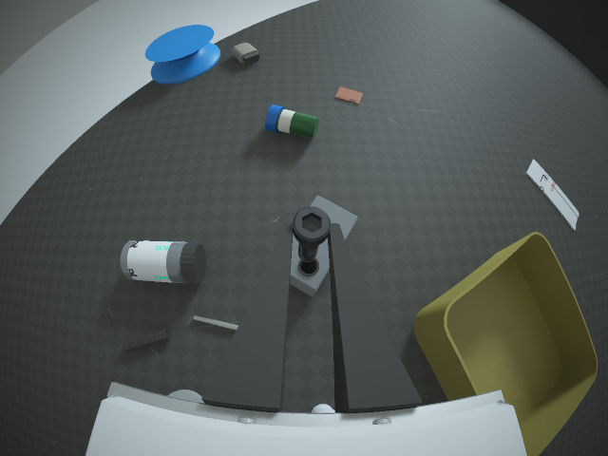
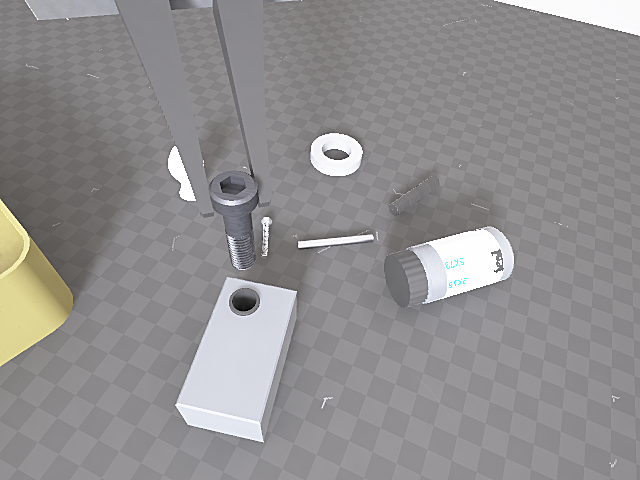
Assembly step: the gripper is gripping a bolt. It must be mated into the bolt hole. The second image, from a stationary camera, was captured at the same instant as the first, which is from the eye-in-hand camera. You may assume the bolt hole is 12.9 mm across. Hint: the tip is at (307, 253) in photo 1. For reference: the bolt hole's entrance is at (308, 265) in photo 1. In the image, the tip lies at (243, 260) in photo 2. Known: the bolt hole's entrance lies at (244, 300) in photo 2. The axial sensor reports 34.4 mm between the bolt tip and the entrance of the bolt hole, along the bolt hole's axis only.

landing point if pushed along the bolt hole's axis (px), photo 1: (305, 267)
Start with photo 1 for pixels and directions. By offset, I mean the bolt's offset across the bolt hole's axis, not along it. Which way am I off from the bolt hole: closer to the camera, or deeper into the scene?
Closer to the camera.
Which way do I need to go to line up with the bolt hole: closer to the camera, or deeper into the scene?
Deeper into the scene.
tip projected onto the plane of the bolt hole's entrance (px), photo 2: (248, 297)
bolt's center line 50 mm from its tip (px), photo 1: (311, 222)
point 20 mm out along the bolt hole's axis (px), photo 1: (310, 258)
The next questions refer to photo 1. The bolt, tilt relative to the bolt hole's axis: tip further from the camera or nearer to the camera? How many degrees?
0°
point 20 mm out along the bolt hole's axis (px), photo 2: (241, 280)
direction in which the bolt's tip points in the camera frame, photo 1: [-0.03, 0.38, 0.92]
